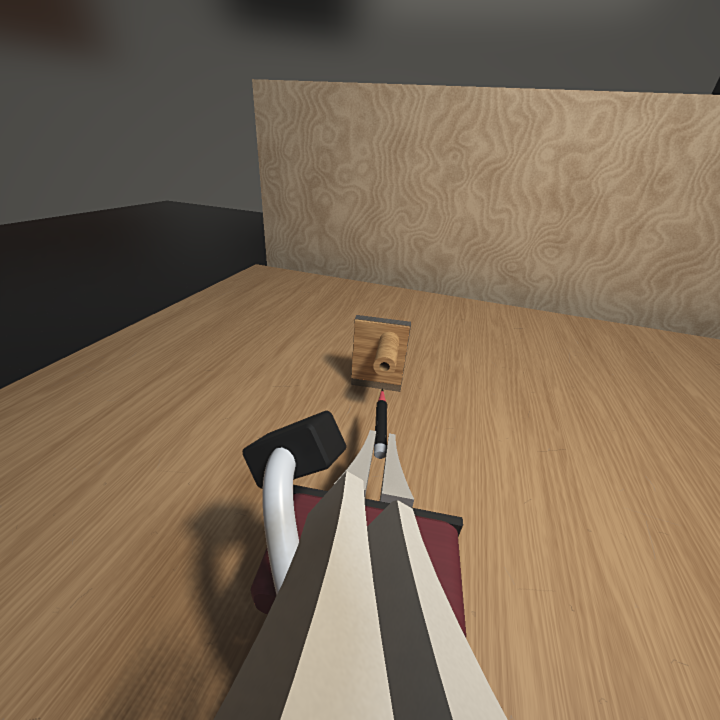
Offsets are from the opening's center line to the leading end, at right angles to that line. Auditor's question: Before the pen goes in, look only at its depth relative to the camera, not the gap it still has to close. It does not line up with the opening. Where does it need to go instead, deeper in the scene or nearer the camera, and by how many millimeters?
Nearer the camera, 13.0 mm

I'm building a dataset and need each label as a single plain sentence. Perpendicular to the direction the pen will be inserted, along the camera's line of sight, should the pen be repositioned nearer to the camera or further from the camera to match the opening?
It should be repositioned nearer to the camera.

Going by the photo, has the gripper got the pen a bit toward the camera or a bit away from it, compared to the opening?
A bit away from the camera, 13.0 mm.

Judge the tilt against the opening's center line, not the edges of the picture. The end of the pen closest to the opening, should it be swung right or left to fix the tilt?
It should be swung right.

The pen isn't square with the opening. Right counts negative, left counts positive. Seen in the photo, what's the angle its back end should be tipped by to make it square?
5°

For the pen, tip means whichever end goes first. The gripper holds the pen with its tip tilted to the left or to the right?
The tip is tilted to the left.
